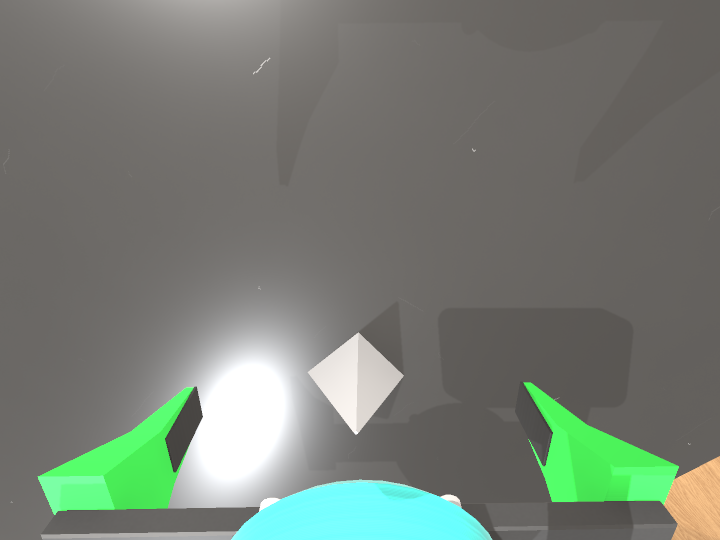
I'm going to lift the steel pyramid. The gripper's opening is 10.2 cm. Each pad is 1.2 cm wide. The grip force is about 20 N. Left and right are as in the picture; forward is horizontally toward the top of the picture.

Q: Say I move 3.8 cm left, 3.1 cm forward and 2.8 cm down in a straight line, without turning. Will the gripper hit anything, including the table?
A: No.
